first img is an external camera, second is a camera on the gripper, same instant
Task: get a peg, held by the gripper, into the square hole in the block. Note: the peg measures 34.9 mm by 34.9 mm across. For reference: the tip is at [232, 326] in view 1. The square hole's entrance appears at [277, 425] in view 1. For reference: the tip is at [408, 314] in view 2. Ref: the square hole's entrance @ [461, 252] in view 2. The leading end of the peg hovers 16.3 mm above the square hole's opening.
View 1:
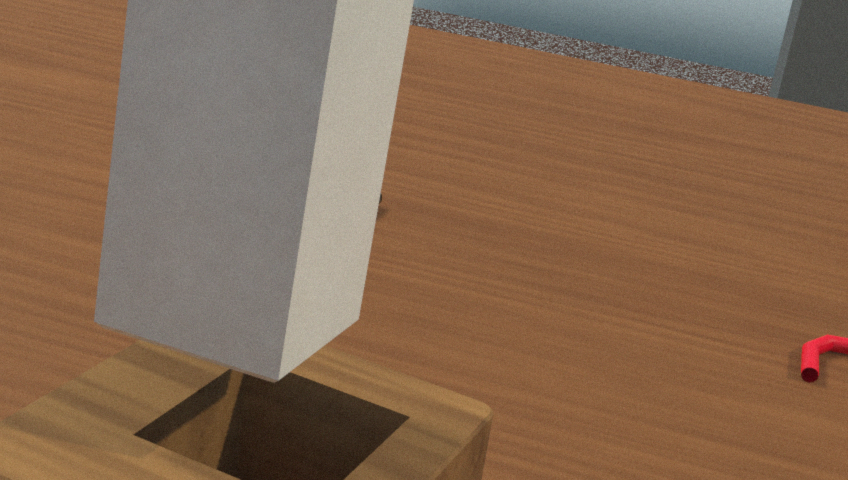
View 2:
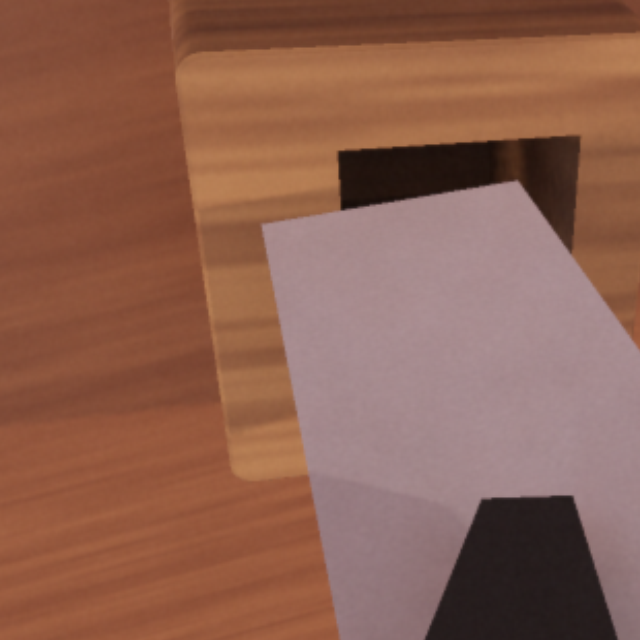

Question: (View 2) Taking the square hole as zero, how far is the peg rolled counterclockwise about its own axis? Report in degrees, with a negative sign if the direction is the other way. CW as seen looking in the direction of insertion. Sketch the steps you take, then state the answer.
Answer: Across its tip, its midline runs from [294, 335] to [517, 293]
Matched to the square hole, that would run from [293, 325] to [518, 303]
So it's rolled about 6° counterclockwise
Final answer: 6
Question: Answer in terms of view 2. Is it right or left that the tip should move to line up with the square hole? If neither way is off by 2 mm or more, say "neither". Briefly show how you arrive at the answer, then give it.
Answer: Tip at [408, 314], square hole at [461, 252]
Gap along the axis ≈ 16.3 mm
Pushed straight in, it lands at [389, 258]
Its miss has a component of 69.1 px left
Scale that way ≈ 6.48 px/mm
Offset = 69.1 / 6.48 = 10.7 mm
Final answer: right
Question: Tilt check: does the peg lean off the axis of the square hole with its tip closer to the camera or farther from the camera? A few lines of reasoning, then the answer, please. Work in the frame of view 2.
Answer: If it were straight, the peg would be seen about 33° from end-on
It's seen about 27° from end-on
Its tail end leans 33 - 27 = 6° closer to the camera, so its tip points farther from the camera
Final answer: farther
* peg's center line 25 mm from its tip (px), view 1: [250, 194]
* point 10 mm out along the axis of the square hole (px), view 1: [282, 377]
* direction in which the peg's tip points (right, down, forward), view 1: [-0.17, 0.94, 0.29]
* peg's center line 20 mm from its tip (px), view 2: [434, 380]
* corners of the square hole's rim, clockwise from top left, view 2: [337, 150], [580, 134], [565, 339], [349, 362]
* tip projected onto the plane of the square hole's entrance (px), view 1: [225, 405]
